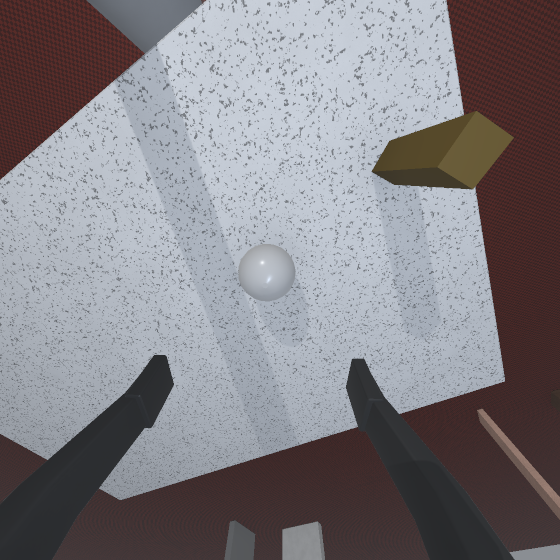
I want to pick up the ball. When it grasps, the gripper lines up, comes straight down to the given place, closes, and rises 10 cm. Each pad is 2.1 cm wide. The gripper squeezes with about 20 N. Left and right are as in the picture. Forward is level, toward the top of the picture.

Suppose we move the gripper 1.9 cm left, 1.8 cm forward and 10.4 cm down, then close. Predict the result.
It's held firmly, and lifts cleanly.
